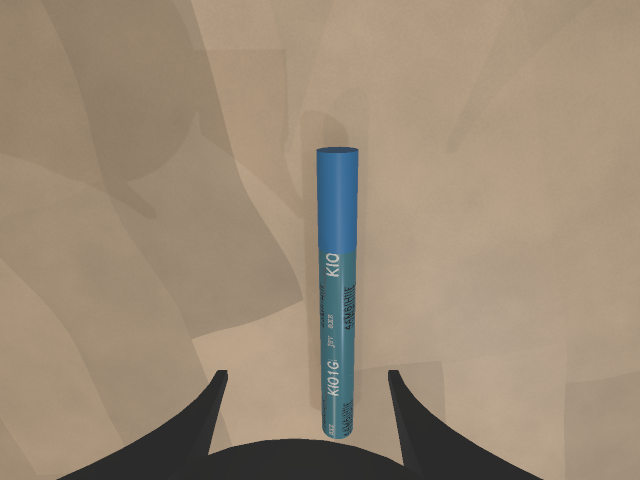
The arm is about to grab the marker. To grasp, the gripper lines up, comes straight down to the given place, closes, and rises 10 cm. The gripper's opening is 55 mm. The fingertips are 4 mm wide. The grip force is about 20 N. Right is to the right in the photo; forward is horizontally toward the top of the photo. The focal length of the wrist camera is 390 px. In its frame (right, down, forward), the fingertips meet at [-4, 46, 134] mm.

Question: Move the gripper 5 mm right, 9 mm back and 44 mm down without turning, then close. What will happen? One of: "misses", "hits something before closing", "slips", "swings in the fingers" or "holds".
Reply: holds
